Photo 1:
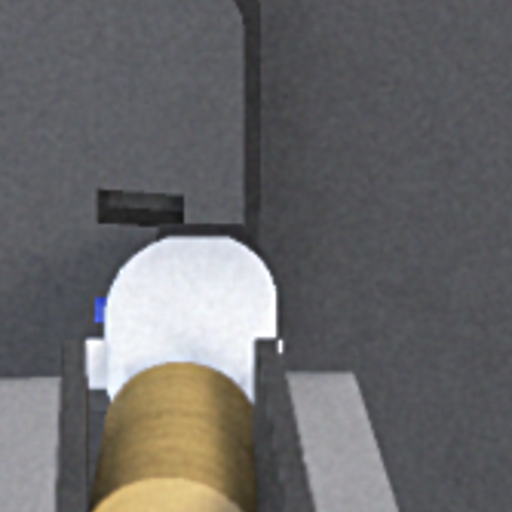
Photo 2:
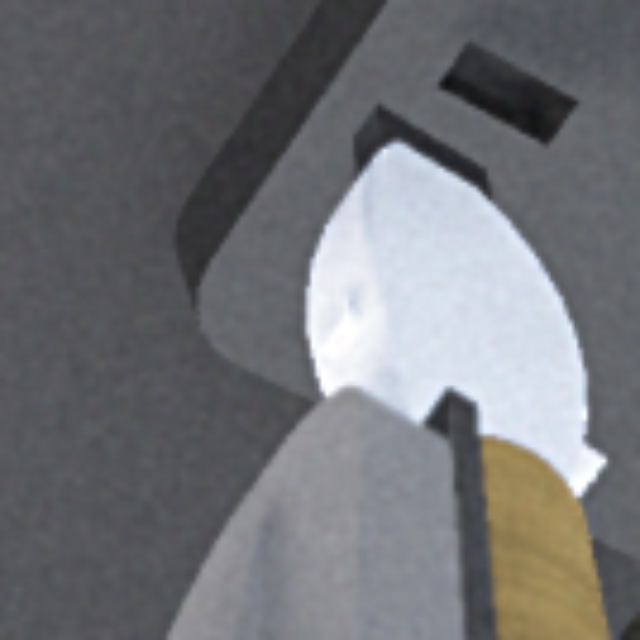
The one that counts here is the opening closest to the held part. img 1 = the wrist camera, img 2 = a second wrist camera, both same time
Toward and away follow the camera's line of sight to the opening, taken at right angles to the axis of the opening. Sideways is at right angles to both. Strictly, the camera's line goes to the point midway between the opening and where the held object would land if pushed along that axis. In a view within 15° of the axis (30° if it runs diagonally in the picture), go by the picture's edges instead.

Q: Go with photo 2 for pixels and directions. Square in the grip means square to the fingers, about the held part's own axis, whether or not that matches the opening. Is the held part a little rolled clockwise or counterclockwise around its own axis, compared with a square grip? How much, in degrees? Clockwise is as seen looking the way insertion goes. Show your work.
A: Across its tip, its midline runs from (367, 119) to (471, 182)
Square in the fingers, that would run from (366, 120) to (471, 182)
So it's rolled about 0°
=> 0 degrees

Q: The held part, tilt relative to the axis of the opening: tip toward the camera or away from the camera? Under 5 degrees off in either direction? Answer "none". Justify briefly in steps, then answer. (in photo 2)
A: Tip at (419, 151)
30 mm back along its center line: (447, 355)
If it were straight, that would be at (539, 371)
The difference has a component of 55.5 px toward the camera
At about 14.67 px/mm, that's 55.5 / 14.67 = 3.8 mm
Its rear end leans asin(3.8 / 30) = 7° that way, so its tip points away from the camera
=> away

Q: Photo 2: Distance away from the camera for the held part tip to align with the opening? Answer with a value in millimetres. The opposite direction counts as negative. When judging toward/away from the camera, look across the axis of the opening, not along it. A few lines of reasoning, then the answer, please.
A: Photo 2: tip at (419, 151), opening at (508, 94)
Photo 1: tip at (201, 236), opening at (140, 209)
Let g be the gap along the axis, d the offset away from photo 2's camera, and s the offset to the right in photo 2
s ≈ -7.3 mm
In photo 2 it looks 0.1 mm out along the axis: 0.48 g + 0.88 d + 0.03 s = 0.1
In photo 1 it looks 6.9 mm across the axis (right is positive): -1.0 d + 0.08 s = 6.9
Solving: g = 14.4 mm, d = -7.5 mm
=> +7.5

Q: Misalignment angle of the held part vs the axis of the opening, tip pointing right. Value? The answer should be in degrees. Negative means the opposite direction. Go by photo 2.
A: +8
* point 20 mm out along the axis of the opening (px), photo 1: (94, 275)
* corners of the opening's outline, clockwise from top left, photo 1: (96, 188), (183, 195), (183, 229), (97, 223)
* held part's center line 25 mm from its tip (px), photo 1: (192, 319)
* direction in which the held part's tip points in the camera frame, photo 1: [0.05, -0.18, 0.98]
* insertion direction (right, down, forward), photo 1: [0.22, -0.23, 0.95]
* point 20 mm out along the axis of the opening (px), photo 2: (586, 218)
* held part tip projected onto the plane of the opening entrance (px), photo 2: (373, 65)
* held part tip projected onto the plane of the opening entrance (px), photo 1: (227, 190)

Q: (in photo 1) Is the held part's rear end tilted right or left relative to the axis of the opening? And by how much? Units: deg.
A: right, 10 degrees

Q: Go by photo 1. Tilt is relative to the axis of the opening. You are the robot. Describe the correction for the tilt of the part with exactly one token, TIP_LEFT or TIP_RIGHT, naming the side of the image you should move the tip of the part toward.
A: TIP_RIGHT
